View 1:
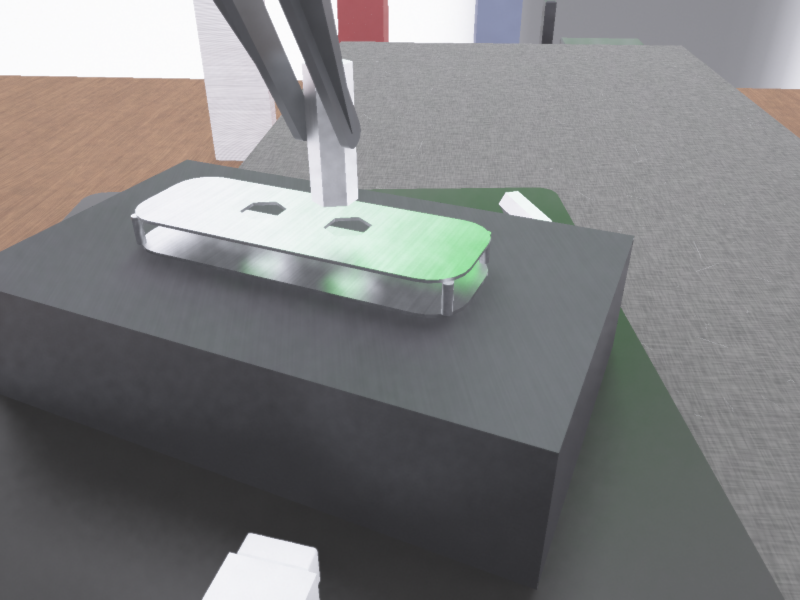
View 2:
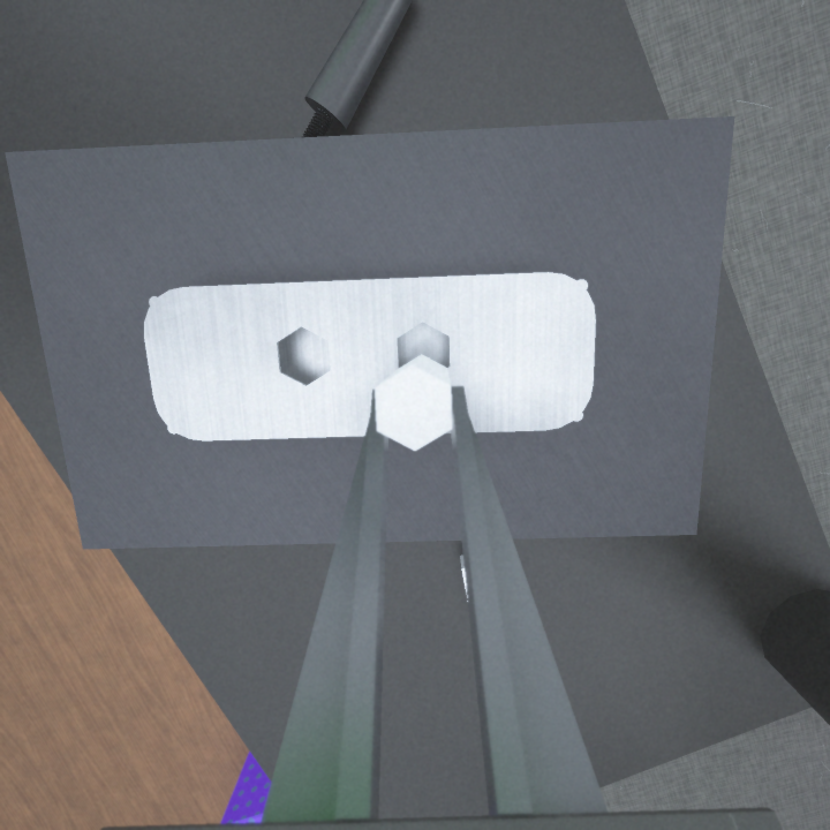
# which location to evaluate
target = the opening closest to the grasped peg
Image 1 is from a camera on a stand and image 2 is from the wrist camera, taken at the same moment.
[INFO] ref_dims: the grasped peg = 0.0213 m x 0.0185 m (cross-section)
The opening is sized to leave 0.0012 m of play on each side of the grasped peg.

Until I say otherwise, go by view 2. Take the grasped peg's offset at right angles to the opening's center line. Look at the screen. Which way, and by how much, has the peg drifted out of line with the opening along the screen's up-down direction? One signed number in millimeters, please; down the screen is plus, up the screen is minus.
+10 mm
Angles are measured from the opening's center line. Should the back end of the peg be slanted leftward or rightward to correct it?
It should be slanted rightward.
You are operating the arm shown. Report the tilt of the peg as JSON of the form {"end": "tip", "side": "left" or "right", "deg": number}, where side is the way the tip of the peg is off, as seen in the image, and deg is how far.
{"end": "tip", "side": "right", "deg": 2}
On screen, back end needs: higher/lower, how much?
Lower, 2°
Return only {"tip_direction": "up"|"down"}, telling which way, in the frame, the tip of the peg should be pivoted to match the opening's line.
{"tip_direction": "up"}
